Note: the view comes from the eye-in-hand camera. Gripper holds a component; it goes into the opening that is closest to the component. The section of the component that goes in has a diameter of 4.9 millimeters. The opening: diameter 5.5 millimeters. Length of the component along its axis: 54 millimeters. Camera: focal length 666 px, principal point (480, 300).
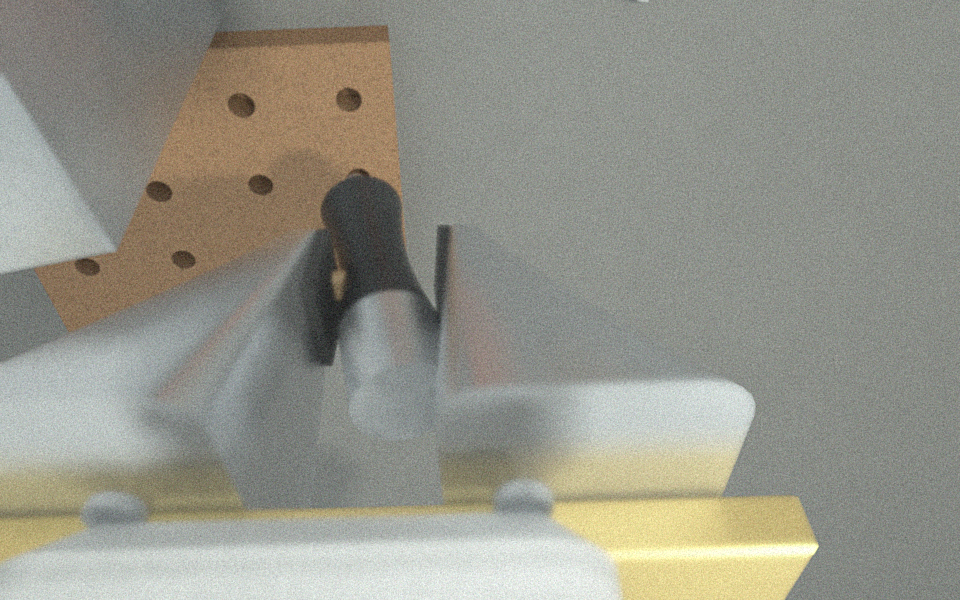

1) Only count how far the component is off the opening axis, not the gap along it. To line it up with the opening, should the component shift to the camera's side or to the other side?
the camera's side
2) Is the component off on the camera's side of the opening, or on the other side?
the other side
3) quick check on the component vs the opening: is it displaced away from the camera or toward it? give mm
away from the camera, 3.8 mm
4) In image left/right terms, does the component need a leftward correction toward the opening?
Yes
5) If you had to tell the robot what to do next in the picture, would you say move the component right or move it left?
I'd say move it left.
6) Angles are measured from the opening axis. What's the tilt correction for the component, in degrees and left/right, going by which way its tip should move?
6.6° right
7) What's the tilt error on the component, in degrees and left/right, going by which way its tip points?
6.6° left
